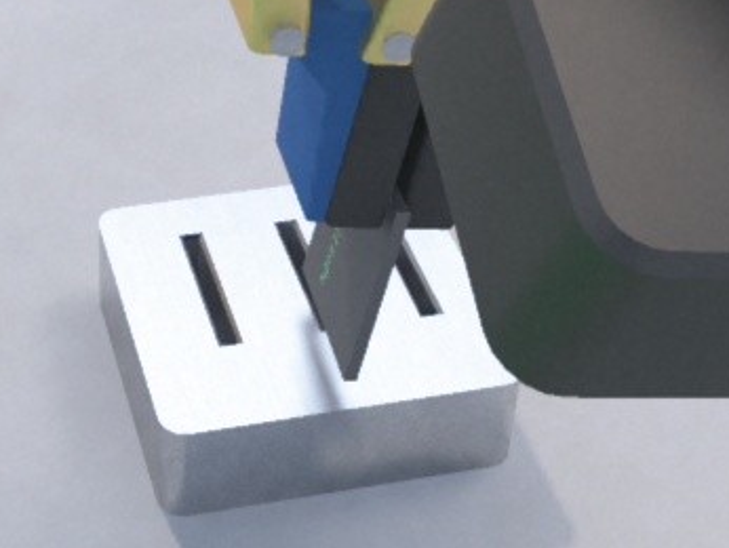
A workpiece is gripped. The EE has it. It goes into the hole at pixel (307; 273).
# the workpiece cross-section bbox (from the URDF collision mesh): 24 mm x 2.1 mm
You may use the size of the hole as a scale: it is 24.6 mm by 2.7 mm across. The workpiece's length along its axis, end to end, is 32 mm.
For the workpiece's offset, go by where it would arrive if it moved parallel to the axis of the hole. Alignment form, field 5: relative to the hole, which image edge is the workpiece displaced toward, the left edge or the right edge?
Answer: Right edge
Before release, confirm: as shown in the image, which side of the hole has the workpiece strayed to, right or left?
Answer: Right
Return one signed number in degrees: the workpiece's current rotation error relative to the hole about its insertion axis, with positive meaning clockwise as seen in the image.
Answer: 3
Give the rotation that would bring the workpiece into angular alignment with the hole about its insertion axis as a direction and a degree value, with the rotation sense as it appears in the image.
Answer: anticlockwise 3 deg
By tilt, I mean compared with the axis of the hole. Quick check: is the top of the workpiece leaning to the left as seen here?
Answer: No.
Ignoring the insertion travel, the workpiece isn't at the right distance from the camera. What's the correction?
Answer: Move it farther from the camera.
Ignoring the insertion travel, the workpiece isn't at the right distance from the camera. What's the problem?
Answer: It's too close to the camera.
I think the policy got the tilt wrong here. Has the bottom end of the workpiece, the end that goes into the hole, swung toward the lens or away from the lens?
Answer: toward
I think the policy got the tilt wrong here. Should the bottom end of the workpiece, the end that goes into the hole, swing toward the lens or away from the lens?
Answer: away
